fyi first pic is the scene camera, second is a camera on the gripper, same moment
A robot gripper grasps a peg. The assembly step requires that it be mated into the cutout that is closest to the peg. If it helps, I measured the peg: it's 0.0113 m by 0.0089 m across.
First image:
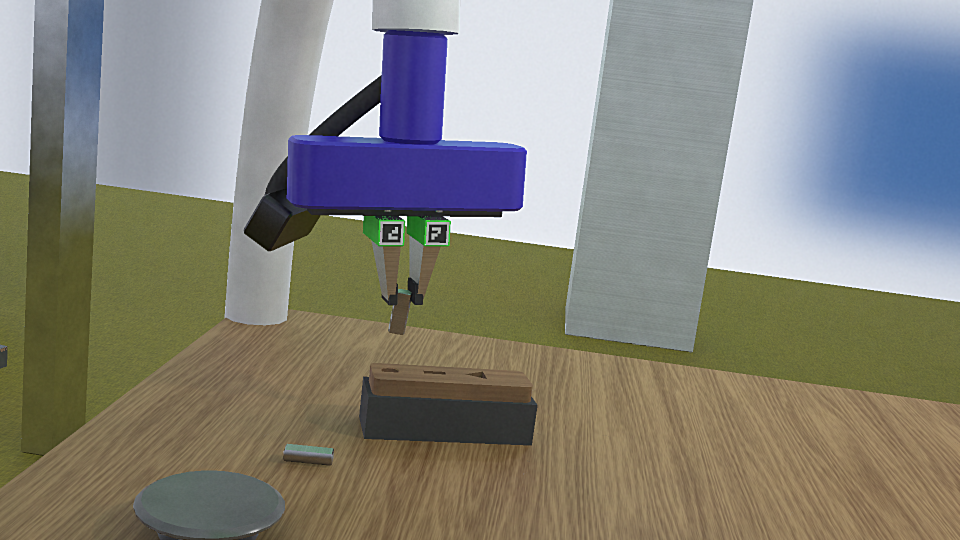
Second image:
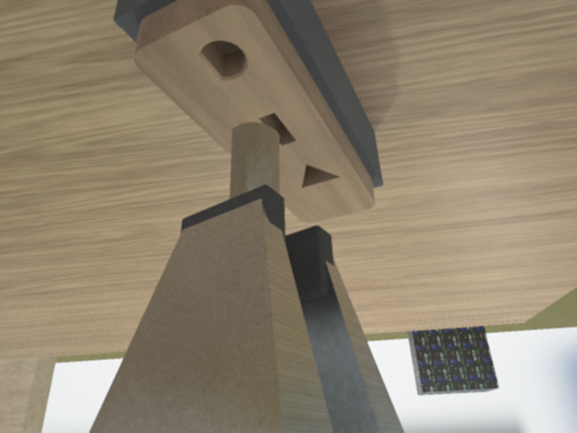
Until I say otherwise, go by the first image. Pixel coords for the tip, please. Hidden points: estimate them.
[396, 332]

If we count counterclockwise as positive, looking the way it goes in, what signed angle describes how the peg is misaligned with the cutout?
-10.4°

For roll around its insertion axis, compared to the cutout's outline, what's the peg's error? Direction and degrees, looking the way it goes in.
Clockwise 10.4°

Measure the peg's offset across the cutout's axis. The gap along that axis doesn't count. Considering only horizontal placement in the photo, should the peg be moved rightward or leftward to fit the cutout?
It should be moved leftward.

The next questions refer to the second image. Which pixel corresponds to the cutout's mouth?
[222, 61]

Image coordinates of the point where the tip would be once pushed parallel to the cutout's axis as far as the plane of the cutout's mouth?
[253, 57]

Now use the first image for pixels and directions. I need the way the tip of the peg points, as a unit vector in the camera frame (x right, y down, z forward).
[-0.20, 0.95, 0.25]

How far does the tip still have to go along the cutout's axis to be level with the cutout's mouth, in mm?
24.0 mm

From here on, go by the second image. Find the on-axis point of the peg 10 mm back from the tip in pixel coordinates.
[253, 175]

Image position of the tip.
[253, 135]

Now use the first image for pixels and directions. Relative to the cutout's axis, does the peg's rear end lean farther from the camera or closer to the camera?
closer

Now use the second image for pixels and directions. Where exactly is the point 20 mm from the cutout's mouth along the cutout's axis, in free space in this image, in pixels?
[219, 125]

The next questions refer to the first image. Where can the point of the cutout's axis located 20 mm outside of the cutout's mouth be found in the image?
[393, 341]

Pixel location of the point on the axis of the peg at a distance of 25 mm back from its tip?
[403, 297]

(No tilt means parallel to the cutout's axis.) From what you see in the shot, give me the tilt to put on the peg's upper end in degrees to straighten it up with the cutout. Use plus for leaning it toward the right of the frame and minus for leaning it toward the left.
-4.7°

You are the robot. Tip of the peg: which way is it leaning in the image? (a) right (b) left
b

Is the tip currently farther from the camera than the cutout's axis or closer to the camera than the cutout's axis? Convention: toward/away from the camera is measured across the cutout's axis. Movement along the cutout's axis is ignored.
farther

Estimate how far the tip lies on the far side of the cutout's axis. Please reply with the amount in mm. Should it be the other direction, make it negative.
7.8

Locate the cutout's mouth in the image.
[390, 370]

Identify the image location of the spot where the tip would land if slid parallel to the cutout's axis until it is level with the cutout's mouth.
[392, 366]

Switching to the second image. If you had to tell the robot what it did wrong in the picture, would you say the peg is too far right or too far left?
I'd say it's too far right.
